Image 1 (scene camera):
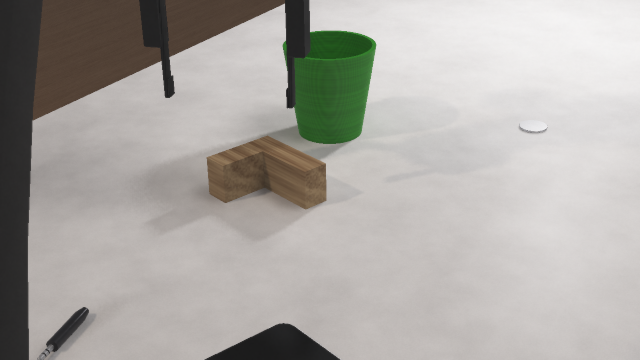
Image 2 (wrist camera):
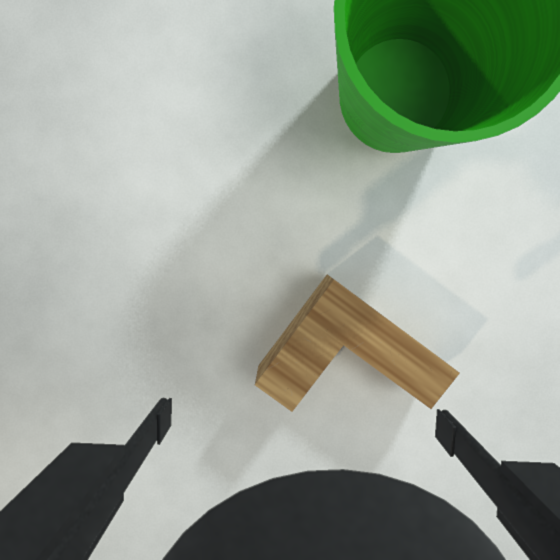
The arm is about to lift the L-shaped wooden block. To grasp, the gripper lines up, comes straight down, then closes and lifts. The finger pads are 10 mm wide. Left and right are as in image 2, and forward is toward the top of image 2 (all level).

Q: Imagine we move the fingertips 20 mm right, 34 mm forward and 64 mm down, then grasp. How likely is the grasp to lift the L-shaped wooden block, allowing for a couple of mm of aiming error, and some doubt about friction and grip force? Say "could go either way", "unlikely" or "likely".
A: unlikely
